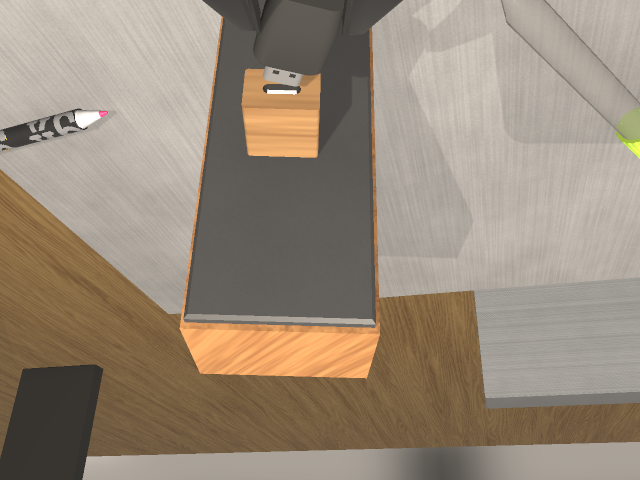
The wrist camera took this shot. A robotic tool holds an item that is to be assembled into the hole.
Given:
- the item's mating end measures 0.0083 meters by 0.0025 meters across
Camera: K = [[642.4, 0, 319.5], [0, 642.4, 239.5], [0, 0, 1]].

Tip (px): x=281, y=80
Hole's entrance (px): x=281, y=89
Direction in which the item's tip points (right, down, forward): [-0.28, 0.46, 0.84]
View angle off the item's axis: 44 degrees
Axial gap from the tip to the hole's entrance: 4.5 mm
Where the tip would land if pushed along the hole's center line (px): x=281, y=94
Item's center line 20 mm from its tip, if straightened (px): x=278, y=6

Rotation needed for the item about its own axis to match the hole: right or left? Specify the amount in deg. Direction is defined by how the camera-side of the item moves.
0 degrees

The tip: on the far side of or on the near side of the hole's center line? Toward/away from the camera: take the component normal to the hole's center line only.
Near side

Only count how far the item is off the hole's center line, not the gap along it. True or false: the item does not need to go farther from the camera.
False

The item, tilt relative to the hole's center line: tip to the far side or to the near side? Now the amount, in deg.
Far side, 1 degree

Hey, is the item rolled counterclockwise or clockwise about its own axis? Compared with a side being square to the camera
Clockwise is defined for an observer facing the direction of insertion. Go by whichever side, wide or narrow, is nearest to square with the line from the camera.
Counterclockwise

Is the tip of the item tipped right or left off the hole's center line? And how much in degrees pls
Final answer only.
Left, 15 degrees
